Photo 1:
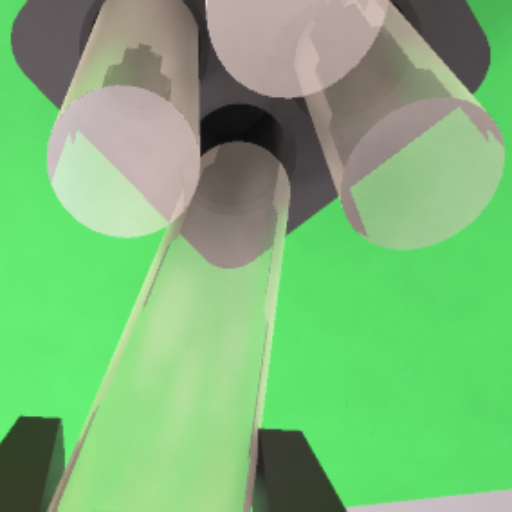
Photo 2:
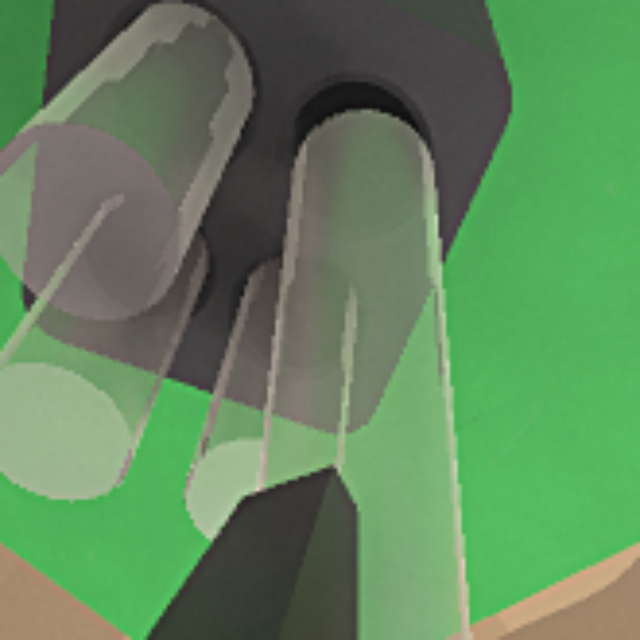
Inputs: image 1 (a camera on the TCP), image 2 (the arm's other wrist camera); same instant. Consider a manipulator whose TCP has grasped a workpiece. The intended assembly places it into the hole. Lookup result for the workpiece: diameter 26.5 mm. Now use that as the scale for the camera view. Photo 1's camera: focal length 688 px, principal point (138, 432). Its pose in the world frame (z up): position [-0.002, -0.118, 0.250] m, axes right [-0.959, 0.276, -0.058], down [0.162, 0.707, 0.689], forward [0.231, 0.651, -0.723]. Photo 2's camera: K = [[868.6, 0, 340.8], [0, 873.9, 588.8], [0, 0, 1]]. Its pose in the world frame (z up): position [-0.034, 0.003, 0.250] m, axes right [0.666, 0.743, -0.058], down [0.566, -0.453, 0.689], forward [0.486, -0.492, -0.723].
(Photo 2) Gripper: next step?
Swing the workpiece's back end 2.9° left and 8.7° towards the camera, pivoting on its tip. Shift the workpiece 2.3 mm left and 1.4 mm away from the camera. Then slide it straight in.
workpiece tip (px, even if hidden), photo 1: (237, 193)
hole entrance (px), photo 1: (236, 160)
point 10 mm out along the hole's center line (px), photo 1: (237, 176)
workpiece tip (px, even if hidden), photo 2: (363, 181)
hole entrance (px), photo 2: (354, 161)
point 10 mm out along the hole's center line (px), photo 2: (351, 179)
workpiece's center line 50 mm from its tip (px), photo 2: (360, 347)
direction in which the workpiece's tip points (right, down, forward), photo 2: [0.02, -0.79, 0.61]
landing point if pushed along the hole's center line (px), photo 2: (366, 155)
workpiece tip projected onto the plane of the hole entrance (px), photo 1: (235, 170)

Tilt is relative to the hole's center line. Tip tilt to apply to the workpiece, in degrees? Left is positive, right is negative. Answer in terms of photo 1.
+8.2°

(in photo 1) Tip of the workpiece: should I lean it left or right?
Left.
